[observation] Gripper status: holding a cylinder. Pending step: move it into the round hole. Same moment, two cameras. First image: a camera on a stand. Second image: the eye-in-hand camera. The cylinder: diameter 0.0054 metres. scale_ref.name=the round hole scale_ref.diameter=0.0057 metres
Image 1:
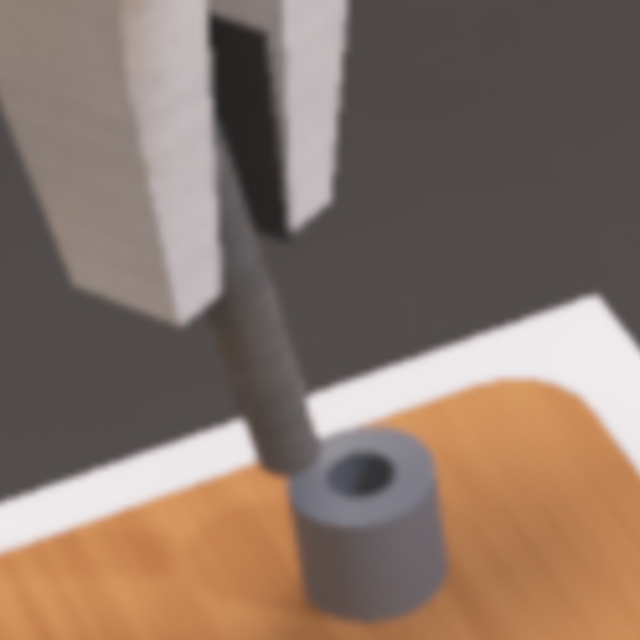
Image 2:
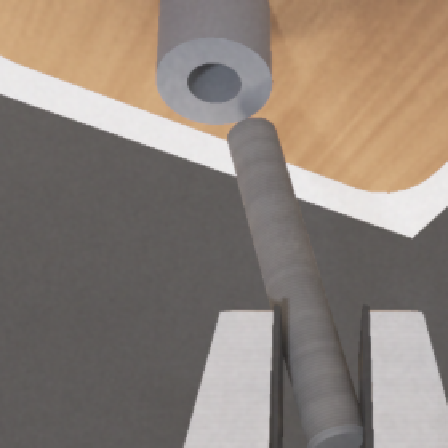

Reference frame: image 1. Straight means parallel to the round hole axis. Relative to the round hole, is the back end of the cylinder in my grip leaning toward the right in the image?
No
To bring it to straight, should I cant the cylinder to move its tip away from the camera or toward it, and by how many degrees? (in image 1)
Tip toward the camera, 10°
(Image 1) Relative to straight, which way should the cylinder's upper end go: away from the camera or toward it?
Its upper end should go away from the camera.
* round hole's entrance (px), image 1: (360, 474)
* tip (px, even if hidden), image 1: (289, 453)
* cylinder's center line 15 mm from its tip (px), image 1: (249, 335)
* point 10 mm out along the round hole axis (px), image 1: (347, 380)
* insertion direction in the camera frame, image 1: [0.04, 0.77, 0.64]
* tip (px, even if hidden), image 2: (250, 133)
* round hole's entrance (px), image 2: (214, 83)
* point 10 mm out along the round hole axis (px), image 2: (213, 157)
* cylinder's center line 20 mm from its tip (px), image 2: (292, 280)
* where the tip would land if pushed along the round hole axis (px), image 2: (250, 110)
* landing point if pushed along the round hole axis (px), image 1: (294, 483)
